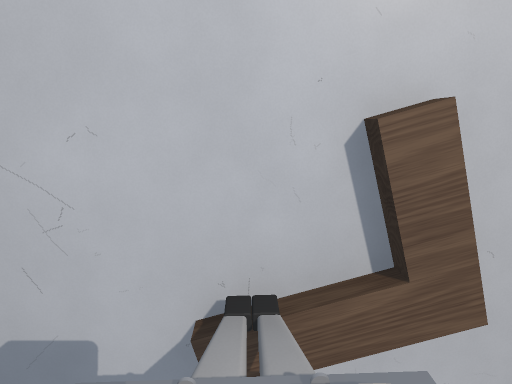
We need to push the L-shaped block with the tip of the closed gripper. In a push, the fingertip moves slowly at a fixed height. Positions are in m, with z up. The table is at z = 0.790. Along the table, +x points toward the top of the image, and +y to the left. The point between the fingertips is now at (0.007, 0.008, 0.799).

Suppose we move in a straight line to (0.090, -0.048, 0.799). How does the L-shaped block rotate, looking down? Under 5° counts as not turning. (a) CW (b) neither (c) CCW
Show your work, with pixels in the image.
The push goes from (251, 303) to (395, 108).
In the image, it goes mostly up.
The center of mass is at (364, 278).
The push's line passes left of the center of mass.
Pushing up, left of the center of mass, turns it clockwise.
Answer: a

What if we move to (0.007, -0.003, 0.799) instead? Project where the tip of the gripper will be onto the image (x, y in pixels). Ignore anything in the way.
(276, 302)

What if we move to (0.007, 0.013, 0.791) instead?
(240, 293)

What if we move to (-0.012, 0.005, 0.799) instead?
(257, 341)
